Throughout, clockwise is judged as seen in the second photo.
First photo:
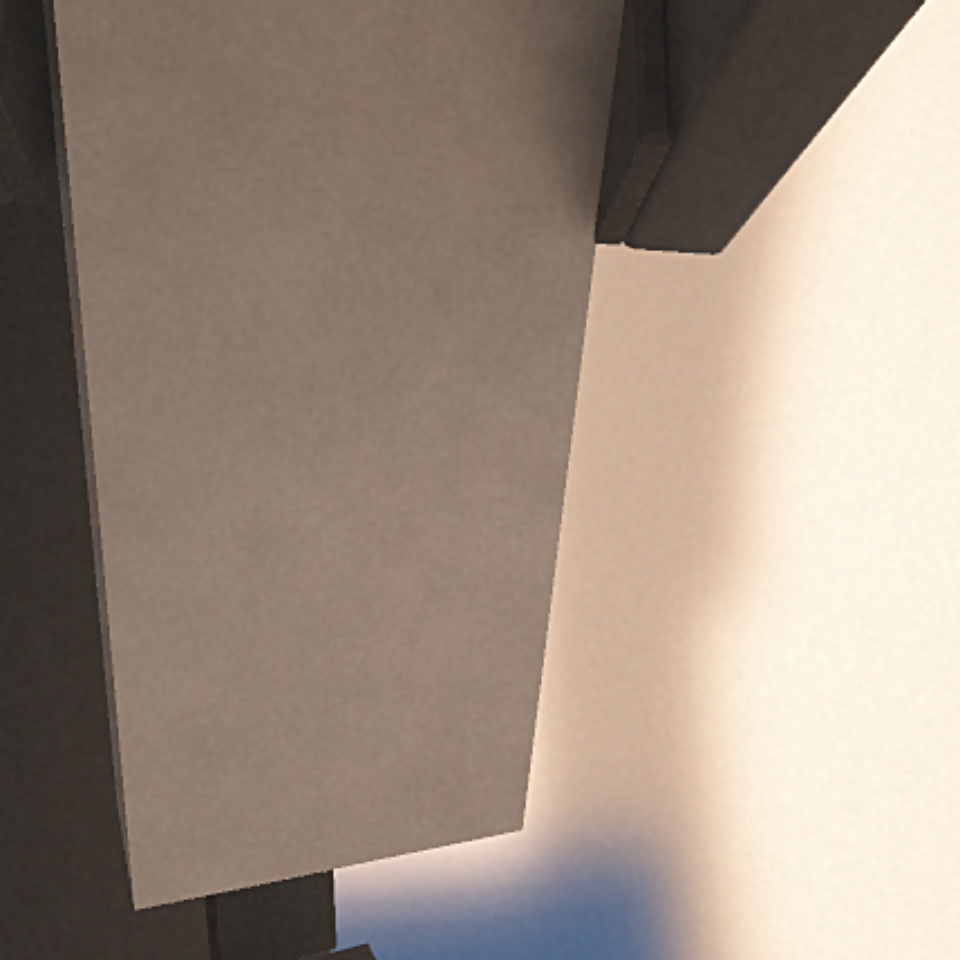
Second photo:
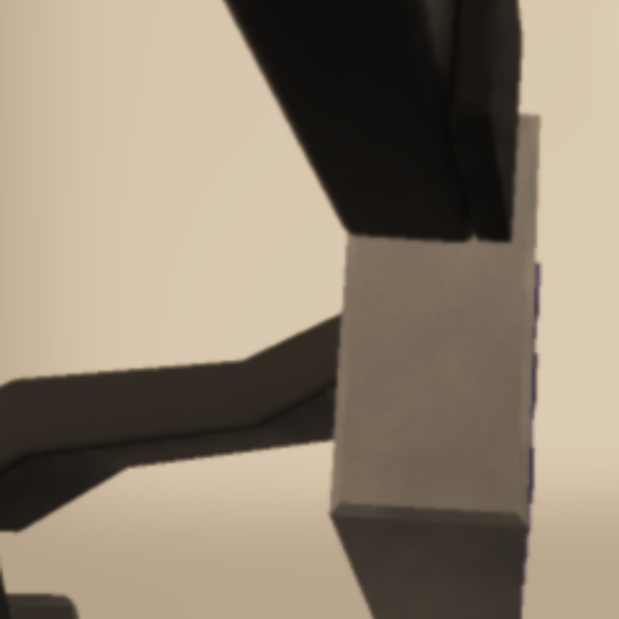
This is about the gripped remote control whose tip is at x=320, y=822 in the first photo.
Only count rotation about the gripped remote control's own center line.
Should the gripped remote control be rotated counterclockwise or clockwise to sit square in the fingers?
Counterclockwise
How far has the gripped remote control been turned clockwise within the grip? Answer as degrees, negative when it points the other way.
+16
